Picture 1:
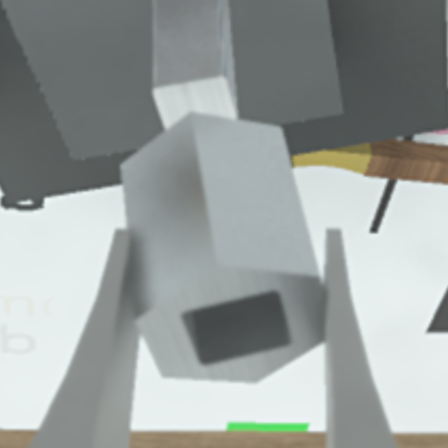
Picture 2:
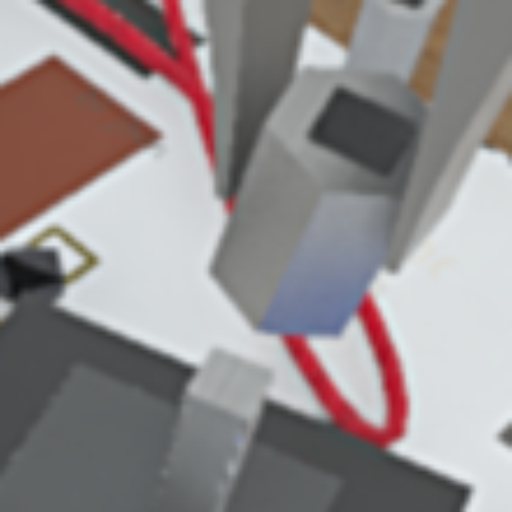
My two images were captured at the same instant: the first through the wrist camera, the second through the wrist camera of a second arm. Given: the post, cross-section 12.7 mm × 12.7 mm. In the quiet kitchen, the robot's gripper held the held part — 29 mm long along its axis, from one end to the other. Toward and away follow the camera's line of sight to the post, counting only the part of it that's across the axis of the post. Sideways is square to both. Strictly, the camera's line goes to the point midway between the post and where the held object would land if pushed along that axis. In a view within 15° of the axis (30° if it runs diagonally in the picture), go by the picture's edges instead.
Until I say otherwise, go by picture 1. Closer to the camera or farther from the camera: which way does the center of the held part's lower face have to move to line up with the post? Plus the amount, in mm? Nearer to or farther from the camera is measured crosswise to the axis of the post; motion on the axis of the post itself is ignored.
Farther, 5.8 mm
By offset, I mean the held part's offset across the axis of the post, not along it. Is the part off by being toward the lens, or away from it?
Toward the lens, 5.8 mm.
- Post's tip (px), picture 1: (196, 110)
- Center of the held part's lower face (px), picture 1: (210, 176)
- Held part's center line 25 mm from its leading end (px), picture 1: (233, 304)
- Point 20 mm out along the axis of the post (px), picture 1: (199, 193)
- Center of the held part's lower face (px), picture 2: (288, 278)
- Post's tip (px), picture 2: (231, 381)
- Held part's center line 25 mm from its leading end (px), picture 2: (350, 154)
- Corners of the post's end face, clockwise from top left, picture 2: (213, 344), (276, 372), (249, 420), (185, 391)
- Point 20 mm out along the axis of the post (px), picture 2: (257, 301)
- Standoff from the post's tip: 22.0 mm
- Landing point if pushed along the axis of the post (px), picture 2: (256, 367)
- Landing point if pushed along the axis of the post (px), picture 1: (205, 83)
